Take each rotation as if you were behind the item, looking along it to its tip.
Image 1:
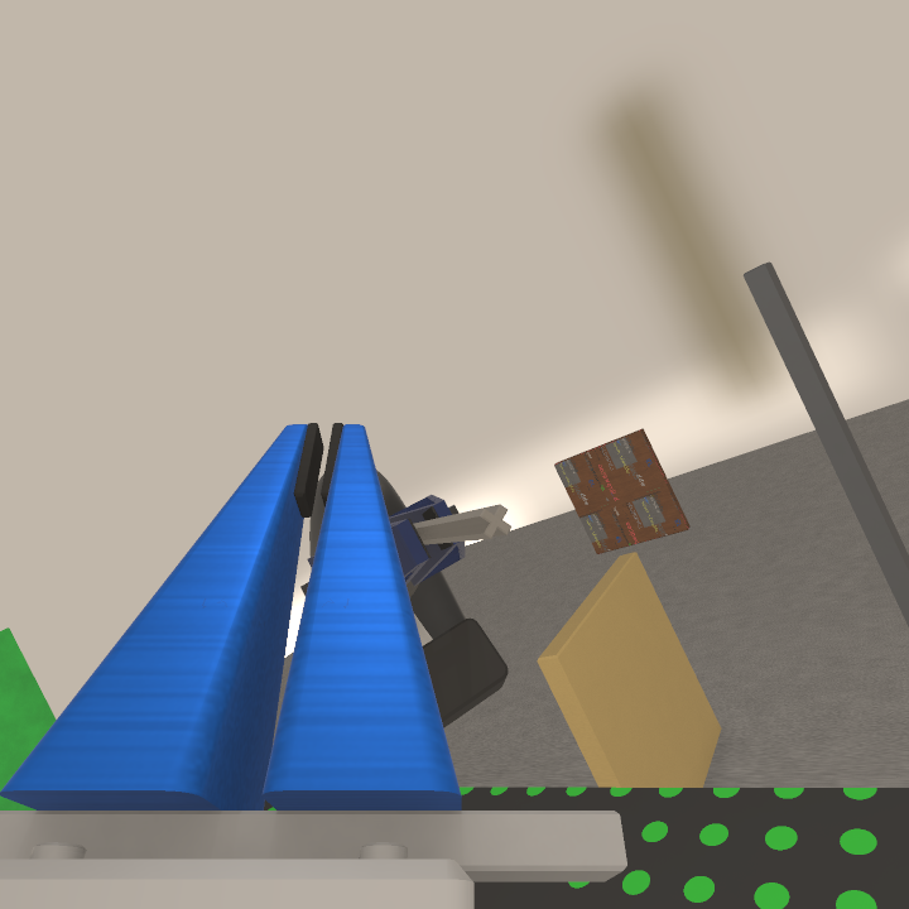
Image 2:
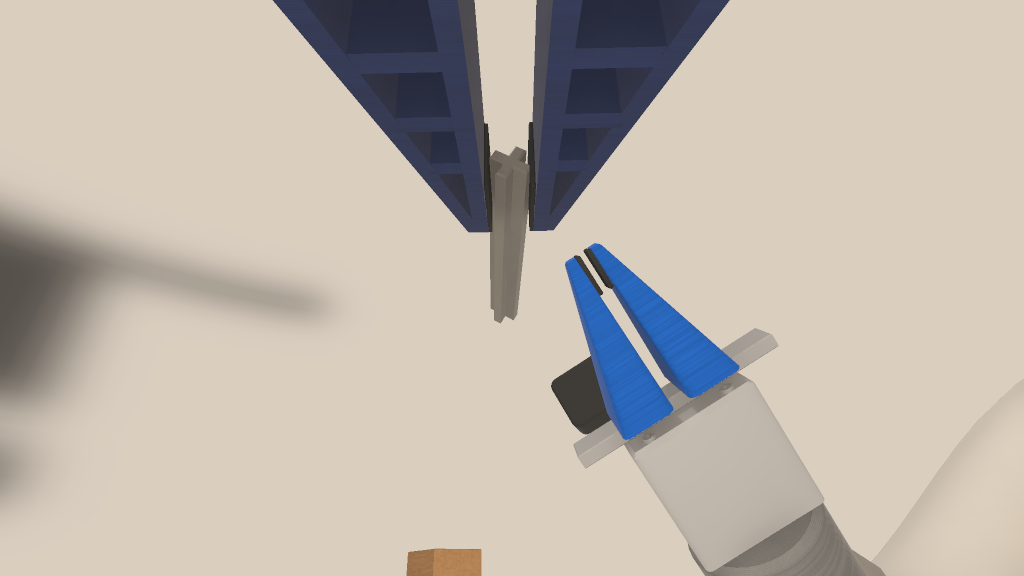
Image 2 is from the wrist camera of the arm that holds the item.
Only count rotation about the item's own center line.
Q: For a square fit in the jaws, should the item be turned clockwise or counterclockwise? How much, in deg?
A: counterclockwise, 30.1°
